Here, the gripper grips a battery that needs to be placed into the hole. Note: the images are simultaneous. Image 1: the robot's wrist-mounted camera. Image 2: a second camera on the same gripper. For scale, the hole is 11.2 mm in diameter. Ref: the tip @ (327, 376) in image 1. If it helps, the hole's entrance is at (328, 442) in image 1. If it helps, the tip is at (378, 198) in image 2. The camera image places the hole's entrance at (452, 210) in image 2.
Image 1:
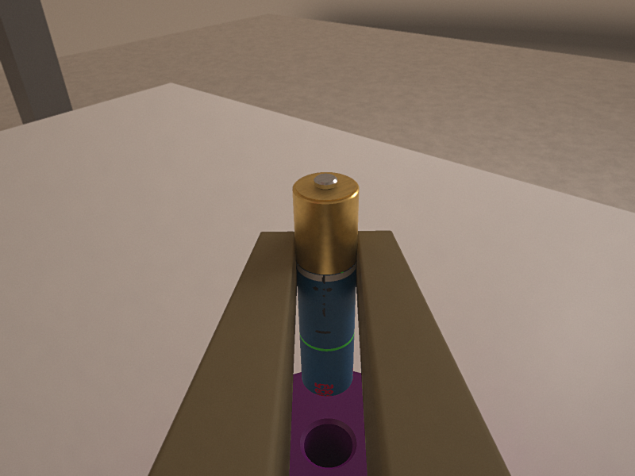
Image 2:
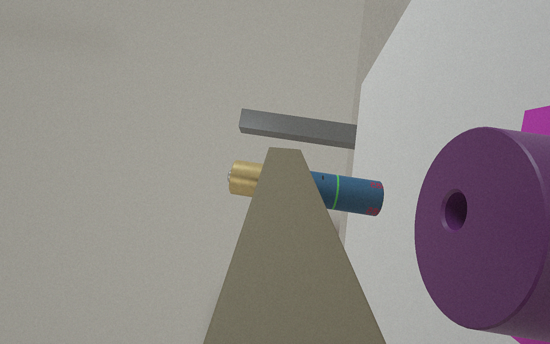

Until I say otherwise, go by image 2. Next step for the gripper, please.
It's lined up and straight, so slide it straight in.
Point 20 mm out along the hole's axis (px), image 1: (327, 383)
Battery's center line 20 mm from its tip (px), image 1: (326, 302)
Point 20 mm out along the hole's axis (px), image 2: (384, 200)
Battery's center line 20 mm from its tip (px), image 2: (311, 188)
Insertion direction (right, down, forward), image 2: [0.99, 0.15, -0.04]
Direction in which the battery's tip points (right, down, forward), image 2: [0.99, 0.15, -0.03]
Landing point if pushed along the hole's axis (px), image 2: (452, 210)
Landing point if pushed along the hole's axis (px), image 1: (327, 441)
